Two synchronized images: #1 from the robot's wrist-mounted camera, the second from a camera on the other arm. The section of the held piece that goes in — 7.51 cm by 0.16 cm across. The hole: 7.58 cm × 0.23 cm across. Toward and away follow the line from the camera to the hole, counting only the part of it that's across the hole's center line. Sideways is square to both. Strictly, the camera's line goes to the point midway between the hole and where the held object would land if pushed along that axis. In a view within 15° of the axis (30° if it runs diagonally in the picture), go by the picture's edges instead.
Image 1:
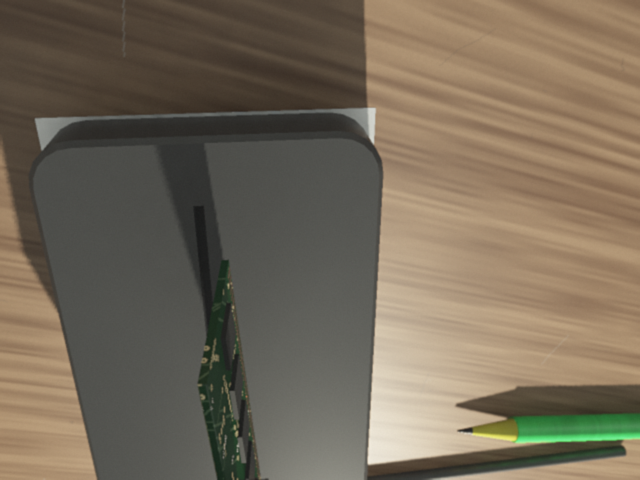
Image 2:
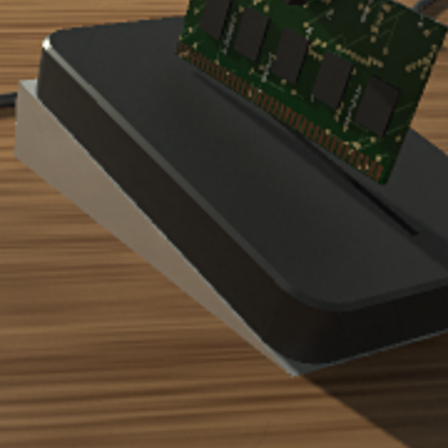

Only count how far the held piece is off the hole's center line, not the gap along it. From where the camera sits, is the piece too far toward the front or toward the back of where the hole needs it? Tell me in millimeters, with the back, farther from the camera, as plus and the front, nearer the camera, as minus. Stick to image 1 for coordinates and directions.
+7.9 mm

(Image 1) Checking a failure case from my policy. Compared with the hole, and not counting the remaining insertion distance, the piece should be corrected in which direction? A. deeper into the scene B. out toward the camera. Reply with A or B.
B

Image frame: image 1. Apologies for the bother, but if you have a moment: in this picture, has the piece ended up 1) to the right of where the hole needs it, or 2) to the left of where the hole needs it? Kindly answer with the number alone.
1

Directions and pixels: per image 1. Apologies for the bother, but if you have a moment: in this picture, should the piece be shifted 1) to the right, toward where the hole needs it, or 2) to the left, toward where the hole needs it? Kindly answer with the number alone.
2

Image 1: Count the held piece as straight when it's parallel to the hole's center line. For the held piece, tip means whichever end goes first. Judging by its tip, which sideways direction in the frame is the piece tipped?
Right

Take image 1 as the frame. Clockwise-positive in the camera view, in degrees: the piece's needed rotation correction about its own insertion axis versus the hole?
3°

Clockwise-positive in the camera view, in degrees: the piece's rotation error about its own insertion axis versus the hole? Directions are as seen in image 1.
-3°

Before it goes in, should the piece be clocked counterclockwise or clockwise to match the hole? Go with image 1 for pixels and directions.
clockwise

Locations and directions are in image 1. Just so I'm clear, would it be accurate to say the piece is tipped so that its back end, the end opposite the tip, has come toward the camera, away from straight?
No

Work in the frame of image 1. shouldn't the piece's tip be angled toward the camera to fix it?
no
